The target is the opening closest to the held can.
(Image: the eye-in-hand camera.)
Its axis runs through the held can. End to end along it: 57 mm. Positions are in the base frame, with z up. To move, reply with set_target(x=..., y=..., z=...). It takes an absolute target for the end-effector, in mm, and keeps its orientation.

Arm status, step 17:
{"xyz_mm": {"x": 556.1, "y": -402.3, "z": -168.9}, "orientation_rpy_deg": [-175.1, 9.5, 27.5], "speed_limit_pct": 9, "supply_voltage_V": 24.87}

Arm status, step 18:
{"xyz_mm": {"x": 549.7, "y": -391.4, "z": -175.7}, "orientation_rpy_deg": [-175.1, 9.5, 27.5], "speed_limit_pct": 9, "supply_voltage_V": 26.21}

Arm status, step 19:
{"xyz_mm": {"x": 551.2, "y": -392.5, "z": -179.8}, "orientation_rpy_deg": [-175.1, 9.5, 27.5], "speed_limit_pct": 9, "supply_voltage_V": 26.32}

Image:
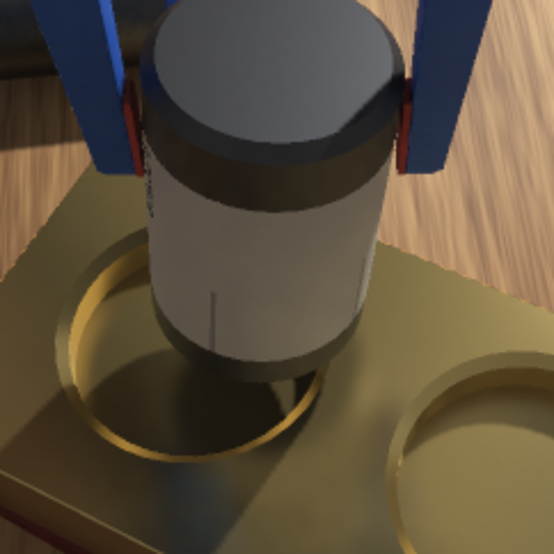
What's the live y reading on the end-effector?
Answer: -392.5
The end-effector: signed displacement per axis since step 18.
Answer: {"x": 1.5, "y": -1.1, "z": -4.1}
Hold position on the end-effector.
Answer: set_target(x=551.2, y=-392.5, z=-179.8)
